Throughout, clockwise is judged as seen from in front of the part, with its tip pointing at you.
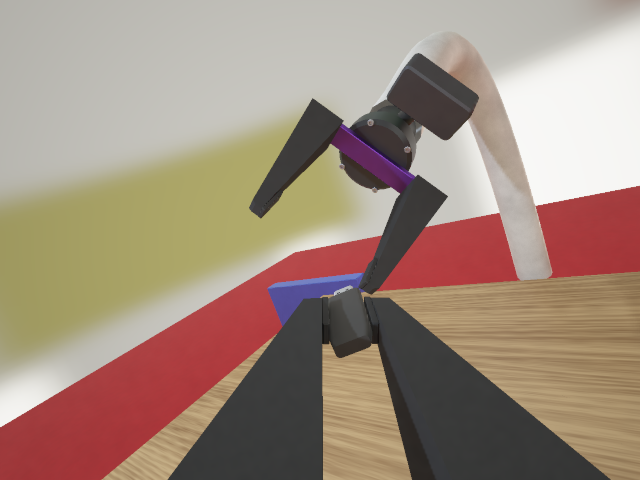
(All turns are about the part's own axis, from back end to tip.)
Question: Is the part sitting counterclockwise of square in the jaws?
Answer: no
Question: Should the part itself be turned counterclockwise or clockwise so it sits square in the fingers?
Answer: counterclockwise
